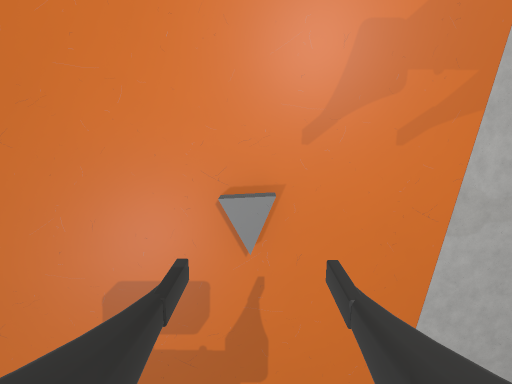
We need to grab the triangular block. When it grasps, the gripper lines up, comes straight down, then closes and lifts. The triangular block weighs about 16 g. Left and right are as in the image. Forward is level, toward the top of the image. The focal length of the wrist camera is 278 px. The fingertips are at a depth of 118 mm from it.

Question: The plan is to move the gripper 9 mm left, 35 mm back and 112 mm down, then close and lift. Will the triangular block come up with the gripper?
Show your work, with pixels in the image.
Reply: Open fingertips: (213, 246) and (281, 247)
Their height above the table: 6 mm
Way in: clear.
The fingers overlap it by 10 mm from their tips.
Width at the pads: 6 mm
Once gripped, the pads press on it about 25° from head-on.
Weight: about 16 g
Center of mass: (248, 214), 28 mm horizontally from the middle of where it's gripped
The pads can hold that.
Answer: Yes.

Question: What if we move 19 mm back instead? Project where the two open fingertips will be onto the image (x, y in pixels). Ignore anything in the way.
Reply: (191, 309) and (323, 311)

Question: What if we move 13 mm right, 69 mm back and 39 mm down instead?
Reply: (231, 345) and (326, 346)

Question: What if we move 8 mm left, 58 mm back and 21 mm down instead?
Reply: (187, 351) and (295, 353)

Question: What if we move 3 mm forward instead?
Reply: (188, 263) and (326, 264)
